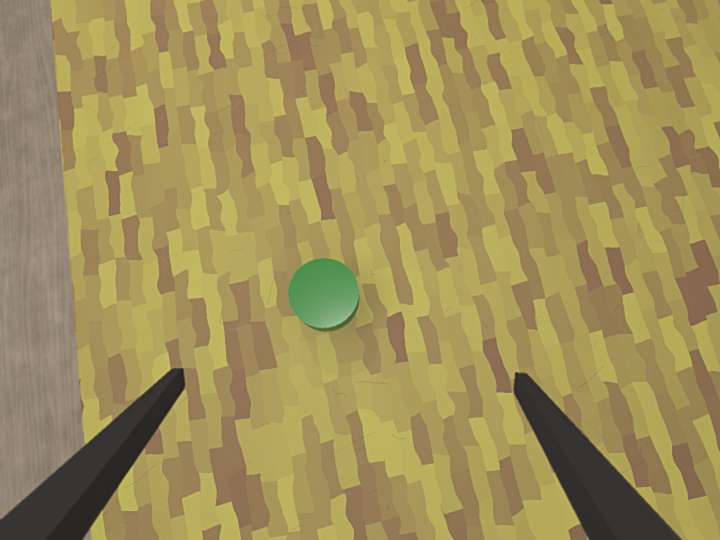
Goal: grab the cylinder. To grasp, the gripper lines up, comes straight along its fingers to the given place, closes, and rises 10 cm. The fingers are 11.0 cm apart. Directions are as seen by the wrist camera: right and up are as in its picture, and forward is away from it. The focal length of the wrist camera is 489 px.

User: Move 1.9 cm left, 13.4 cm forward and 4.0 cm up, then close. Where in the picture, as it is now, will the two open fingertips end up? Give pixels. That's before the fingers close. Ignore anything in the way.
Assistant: (232, 263) and (412, 265)

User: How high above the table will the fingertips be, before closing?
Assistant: 2.1 cm

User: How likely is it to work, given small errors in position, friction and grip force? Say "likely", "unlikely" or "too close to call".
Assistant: too close to call
